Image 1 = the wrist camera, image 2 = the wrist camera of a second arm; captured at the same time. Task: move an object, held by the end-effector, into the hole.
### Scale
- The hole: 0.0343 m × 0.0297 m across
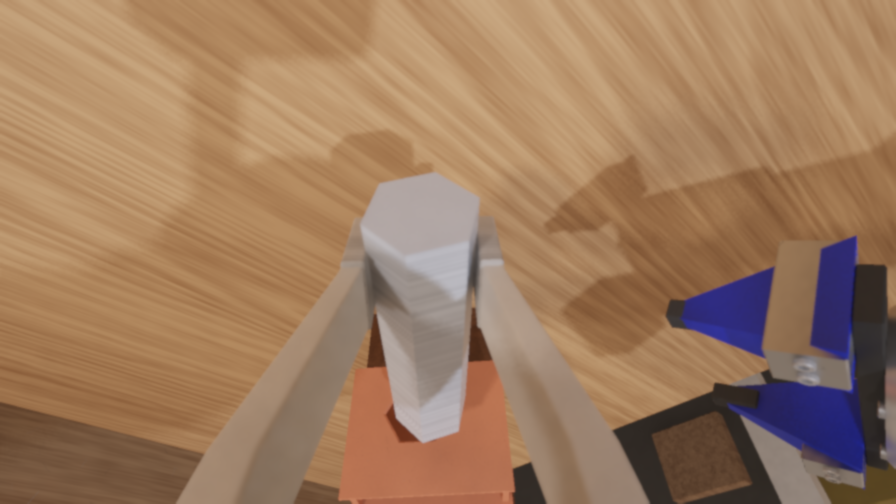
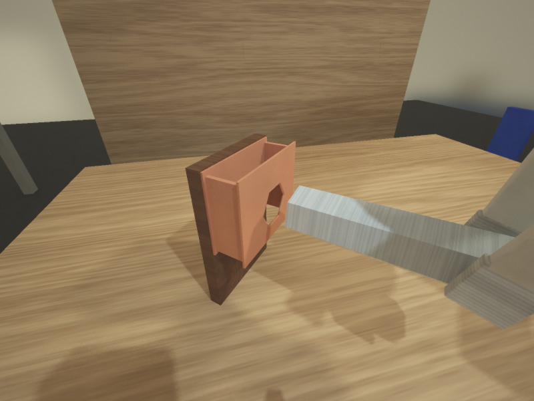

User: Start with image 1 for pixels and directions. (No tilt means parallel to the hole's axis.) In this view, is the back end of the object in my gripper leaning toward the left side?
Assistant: No

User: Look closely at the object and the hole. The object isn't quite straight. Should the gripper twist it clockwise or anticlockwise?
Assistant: clockwise

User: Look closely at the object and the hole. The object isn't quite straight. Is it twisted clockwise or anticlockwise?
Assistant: anticlockwise

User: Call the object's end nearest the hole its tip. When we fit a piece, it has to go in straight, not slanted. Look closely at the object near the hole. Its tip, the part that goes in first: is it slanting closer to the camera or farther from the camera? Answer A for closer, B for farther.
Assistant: B

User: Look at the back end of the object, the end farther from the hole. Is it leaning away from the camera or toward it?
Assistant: Toward it

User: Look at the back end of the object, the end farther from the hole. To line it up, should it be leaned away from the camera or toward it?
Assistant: Away

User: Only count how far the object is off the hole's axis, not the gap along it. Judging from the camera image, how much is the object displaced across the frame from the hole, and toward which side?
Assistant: 6.8 mm toward the right

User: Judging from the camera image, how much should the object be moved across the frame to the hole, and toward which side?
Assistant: 6.8 mm toward the left

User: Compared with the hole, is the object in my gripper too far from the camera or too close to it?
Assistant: It's too close to the camera.

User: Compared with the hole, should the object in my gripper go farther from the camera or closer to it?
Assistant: It should go farther from the camera.
